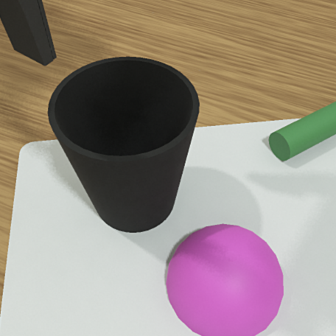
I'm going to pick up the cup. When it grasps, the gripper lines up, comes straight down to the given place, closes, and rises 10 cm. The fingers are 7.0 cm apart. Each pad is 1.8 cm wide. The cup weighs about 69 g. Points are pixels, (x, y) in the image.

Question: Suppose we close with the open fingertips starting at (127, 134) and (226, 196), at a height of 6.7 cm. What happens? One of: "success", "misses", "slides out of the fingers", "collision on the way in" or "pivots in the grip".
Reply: success
